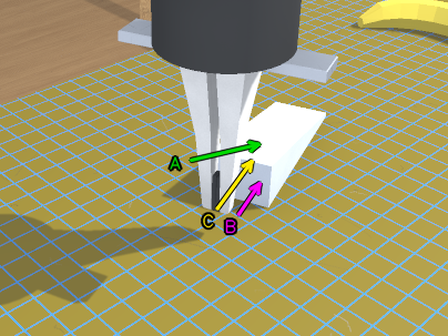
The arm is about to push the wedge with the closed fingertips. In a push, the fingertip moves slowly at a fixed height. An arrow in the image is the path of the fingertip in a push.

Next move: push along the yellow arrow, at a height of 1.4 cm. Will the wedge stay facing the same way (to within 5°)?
Yes

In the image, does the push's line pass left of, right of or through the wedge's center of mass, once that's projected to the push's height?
Through it

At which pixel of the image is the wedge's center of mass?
(264, 149)

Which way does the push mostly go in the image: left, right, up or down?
up

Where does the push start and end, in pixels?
From (217, 208) to (251, 161)
